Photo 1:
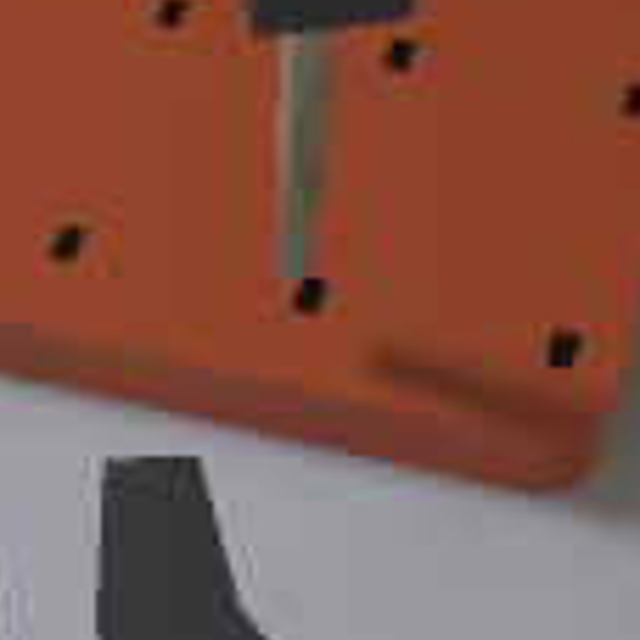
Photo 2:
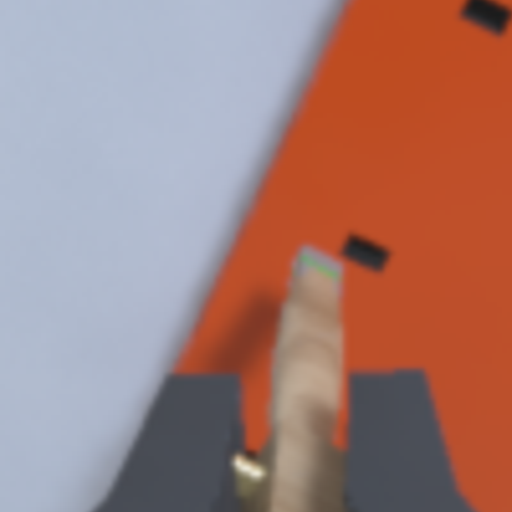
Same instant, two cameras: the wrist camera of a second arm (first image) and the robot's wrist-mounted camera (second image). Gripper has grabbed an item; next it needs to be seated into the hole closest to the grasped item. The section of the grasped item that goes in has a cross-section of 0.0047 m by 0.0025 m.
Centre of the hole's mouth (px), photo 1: (309, 295)
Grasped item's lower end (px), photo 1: (294, 268)
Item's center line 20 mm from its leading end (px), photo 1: (303, 141)
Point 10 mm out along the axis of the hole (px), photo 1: (310, 237)
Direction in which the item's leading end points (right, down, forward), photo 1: [0.02, 0.51, 0.86]
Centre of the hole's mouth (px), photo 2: (365, 253)
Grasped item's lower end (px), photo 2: (317, 262)
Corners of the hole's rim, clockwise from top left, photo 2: (350, 231), (392, 251), (380, 274), (338, 255)
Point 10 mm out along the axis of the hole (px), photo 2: (366, 282)
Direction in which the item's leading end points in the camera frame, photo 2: [0.01, -0.48, 0.88]
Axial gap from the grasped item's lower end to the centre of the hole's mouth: 11.3 mm
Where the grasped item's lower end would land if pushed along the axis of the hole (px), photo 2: (319, 230)
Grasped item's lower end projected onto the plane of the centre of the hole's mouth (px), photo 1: (294, 332)
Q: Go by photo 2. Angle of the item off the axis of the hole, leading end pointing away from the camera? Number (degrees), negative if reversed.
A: -2.2
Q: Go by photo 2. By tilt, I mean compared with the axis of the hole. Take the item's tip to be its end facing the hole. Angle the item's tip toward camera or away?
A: away
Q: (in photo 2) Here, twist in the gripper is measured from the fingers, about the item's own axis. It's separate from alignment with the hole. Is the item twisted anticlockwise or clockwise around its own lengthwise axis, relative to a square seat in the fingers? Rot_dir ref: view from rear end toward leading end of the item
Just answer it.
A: Clockwise
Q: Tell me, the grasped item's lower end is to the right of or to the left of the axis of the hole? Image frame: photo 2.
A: Left
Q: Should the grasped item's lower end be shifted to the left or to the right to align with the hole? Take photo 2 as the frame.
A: Right
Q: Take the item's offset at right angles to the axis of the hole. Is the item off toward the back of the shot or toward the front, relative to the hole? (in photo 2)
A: Toward the front
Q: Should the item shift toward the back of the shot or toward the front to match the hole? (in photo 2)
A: Toward the back
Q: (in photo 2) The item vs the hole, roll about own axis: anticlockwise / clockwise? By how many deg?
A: Hard to tell from this view: somewhere between 25.0 degrees clockwise and 5.0 degrees anticlockwise. I'd look again from closer, or from another side.
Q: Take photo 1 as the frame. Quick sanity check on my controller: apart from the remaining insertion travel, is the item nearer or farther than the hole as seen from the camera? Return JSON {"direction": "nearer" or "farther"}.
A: {"direction": "nearer"}
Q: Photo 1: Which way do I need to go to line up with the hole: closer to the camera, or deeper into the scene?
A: Deeper into the scene.
